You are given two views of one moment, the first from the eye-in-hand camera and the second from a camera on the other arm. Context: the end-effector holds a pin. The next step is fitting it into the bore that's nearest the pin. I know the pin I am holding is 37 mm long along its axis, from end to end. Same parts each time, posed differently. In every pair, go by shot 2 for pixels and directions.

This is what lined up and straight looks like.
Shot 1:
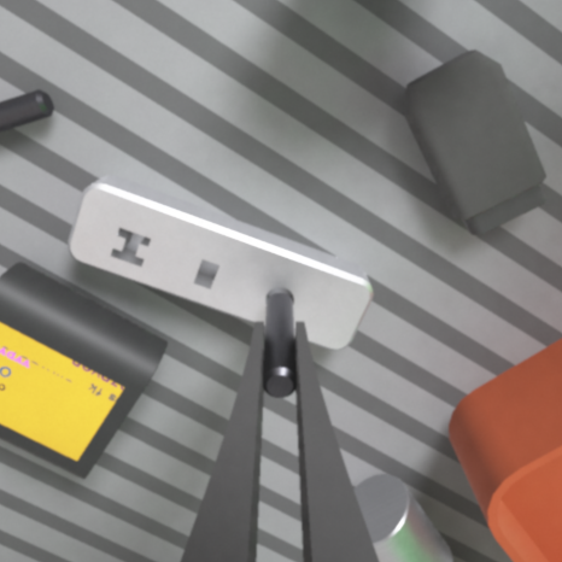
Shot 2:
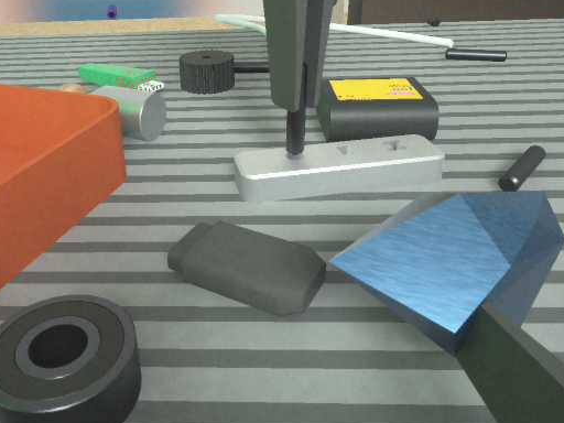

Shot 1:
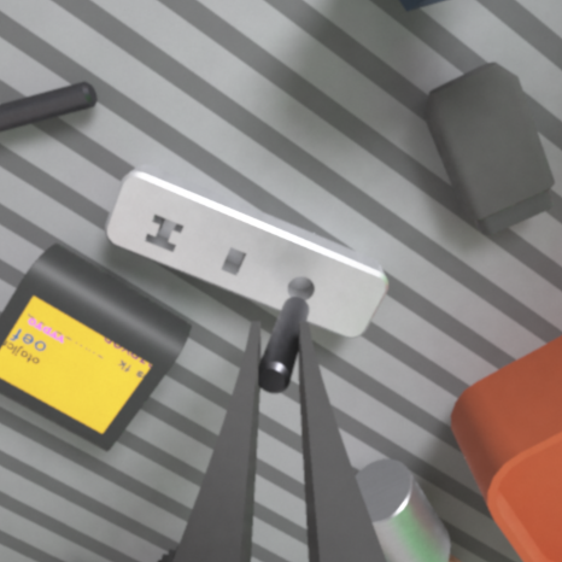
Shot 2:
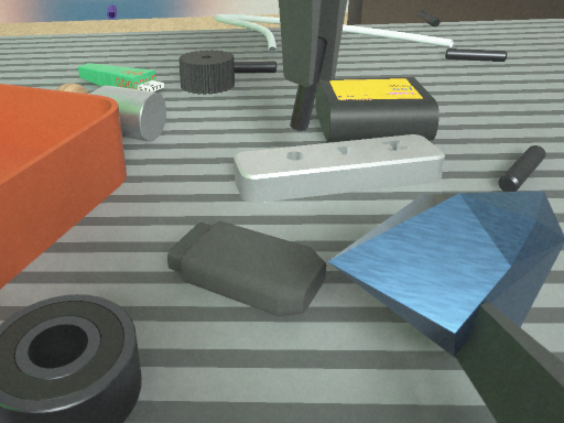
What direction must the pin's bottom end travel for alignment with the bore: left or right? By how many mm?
1.0 mm left
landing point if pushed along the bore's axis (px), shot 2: (297, 154)
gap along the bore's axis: 11.2 mm

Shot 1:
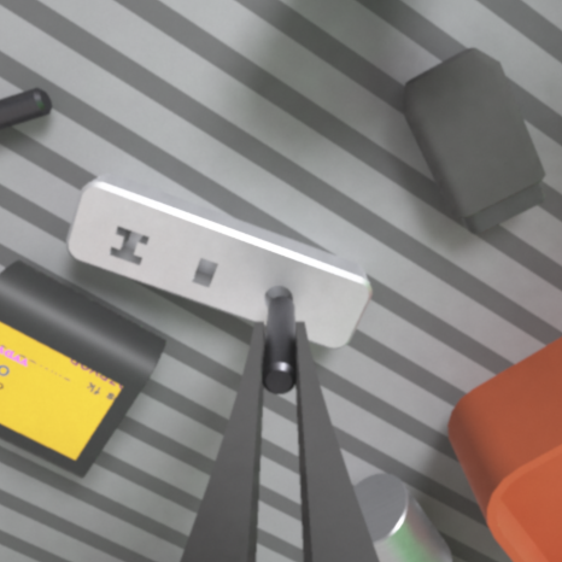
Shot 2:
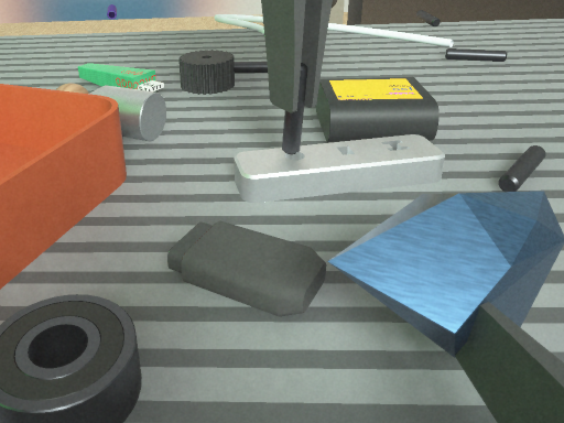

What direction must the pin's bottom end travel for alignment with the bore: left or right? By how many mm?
1.7 mm right
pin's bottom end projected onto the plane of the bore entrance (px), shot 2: (290, 154)
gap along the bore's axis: 1.5 mm
